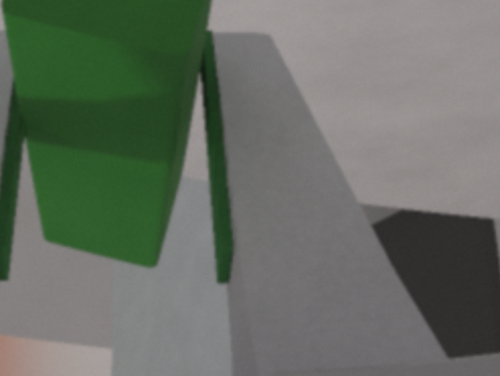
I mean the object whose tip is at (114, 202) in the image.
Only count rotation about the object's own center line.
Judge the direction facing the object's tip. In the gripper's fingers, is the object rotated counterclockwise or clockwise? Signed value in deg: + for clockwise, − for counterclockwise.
-14
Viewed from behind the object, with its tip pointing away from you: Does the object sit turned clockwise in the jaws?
Yes
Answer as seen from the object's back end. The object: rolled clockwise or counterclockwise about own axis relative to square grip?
Clockwise
